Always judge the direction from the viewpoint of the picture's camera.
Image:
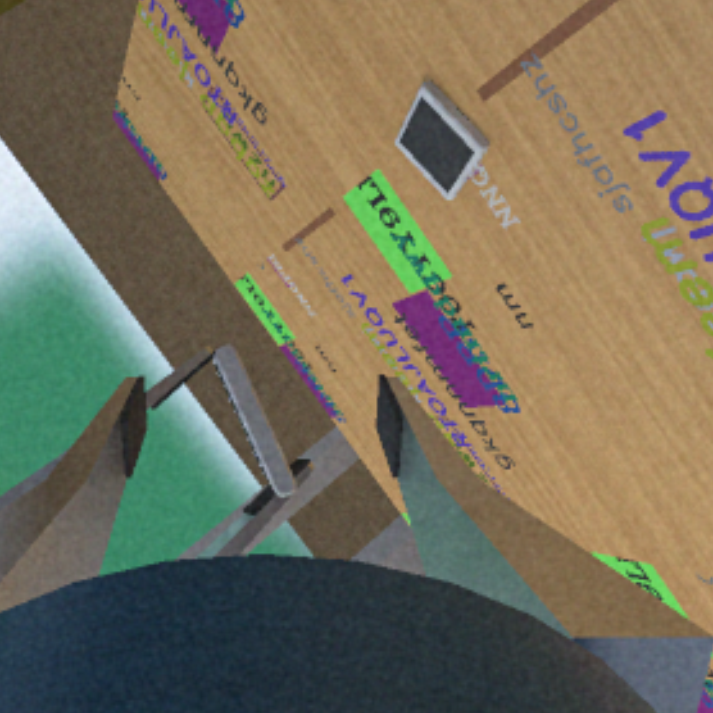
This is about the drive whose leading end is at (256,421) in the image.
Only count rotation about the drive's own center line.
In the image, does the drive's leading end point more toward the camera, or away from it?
Toward
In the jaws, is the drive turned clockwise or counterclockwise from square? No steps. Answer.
Clockwise
